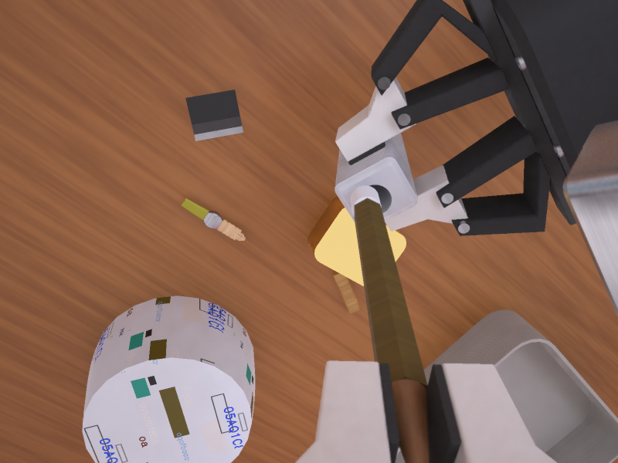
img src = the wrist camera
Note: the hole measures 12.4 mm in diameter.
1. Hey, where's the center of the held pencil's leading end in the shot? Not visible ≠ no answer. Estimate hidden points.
(364, 197)
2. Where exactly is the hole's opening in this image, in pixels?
(374, 200)
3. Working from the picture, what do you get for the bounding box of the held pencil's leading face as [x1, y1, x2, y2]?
[353, 187, 375, 207]
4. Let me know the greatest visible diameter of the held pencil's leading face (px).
23
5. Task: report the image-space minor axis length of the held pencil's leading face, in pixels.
20
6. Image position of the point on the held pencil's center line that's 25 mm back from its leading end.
(370, 229)
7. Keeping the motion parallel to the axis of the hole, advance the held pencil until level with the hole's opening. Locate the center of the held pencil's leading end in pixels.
(364, 194)
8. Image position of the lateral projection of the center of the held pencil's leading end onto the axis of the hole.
(375, 203)
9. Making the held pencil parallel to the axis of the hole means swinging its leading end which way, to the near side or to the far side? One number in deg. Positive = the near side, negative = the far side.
-1
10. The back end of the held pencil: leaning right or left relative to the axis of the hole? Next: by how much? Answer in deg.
4° right
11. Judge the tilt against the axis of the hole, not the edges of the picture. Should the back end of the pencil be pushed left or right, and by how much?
Left, 4°
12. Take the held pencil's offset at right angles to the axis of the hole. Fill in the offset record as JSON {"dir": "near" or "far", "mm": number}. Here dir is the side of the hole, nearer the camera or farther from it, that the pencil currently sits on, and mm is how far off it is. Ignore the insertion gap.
{"dir": "near", "mm": 2.6}
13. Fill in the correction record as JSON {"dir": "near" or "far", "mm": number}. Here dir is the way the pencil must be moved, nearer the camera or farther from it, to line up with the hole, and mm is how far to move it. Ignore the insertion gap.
{"dir": "far", "mm": 2.6}
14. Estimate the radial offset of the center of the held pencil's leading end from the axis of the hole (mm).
4.6
